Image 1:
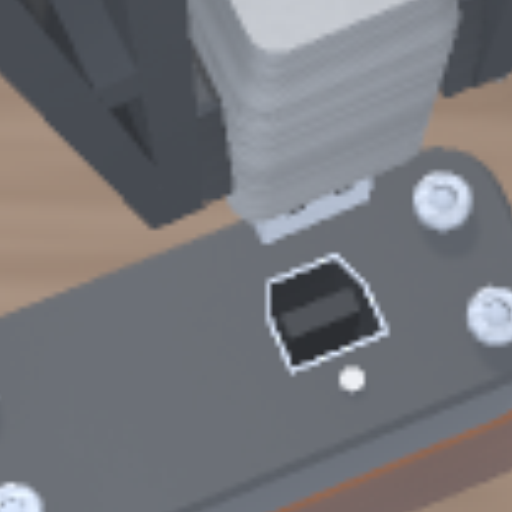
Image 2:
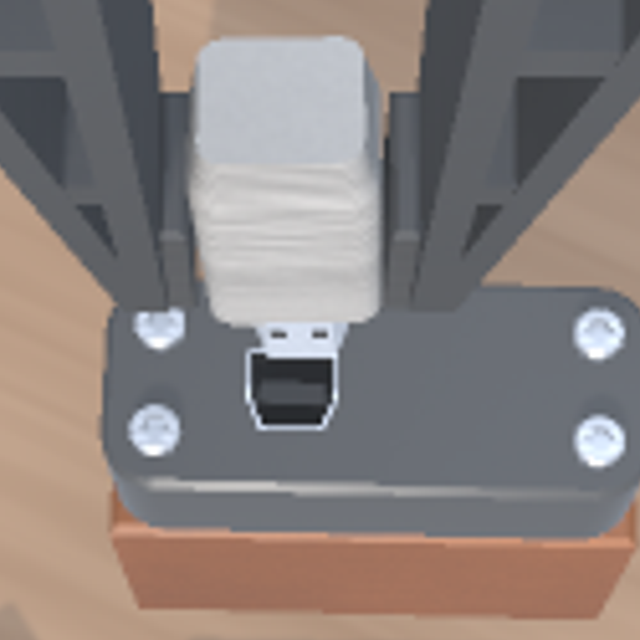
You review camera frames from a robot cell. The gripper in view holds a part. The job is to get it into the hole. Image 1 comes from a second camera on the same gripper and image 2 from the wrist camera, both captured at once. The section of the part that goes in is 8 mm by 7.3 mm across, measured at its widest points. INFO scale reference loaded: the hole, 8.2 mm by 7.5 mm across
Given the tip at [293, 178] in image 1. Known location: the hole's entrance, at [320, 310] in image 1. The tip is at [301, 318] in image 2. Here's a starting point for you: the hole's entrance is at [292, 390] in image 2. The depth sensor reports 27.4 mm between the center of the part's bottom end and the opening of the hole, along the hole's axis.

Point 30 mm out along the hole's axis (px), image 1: [330, 195]
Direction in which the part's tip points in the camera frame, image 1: [-0.03, 0.23, 0.97]
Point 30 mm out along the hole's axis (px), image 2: [285, 273]
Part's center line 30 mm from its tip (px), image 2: [285, 156]
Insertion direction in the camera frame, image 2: [0.02, 0.24, 0.97]
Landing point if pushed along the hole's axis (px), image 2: [306, 419]
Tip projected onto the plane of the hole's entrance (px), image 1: [290, 285]
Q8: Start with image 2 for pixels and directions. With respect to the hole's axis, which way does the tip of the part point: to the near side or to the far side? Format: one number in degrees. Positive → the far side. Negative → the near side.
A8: -1.3
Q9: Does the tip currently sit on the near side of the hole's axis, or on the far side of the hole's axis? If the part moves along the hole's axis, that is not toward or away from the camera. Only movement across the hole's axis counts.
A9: Near side
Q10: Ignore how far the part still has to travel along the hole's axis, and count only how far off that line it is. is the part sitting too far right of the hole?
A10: yes
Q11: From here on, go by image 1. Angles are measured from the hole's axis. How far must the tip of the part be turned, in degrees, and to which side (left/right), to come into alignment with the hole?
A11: 1.7 degrees, right
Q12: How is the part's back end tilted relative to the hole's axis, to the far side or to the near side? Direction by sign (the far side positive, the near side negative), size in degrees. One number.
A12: -0.5
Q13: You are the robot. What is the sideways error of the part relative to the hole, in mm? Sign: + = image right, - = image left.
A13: -2.6 mm
